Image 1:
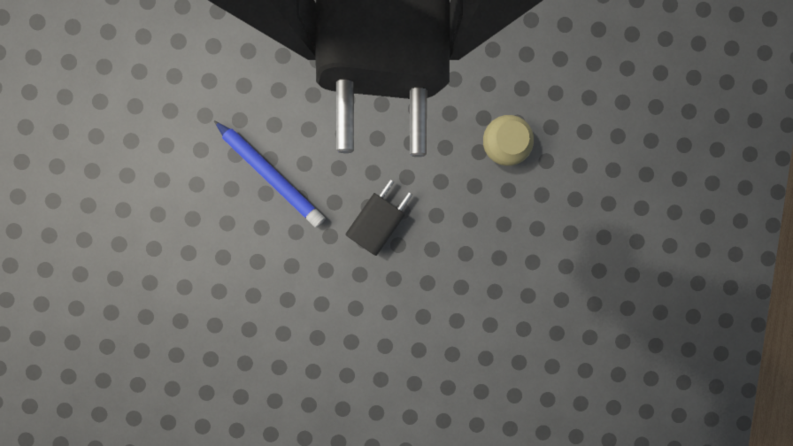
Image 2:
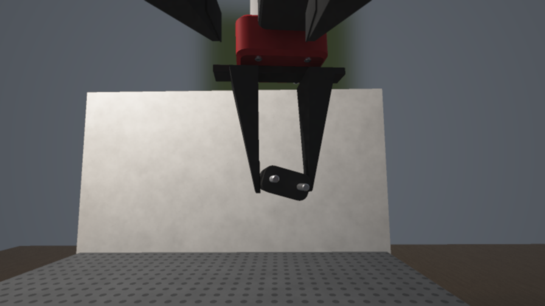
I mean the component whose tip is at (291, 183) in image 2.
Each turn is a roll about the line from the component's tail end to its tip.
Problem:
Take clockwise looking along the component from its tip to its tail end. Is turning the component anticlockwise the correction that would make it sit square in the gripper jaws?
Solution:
yes
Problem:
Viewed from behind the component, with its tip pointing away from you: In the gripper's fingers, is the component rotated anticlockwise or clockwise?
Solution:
anticlockwise
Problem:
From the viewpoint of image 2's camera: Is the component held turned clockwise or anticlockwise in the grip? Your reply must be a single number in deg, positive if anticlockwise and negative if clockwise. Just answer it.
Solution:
-17
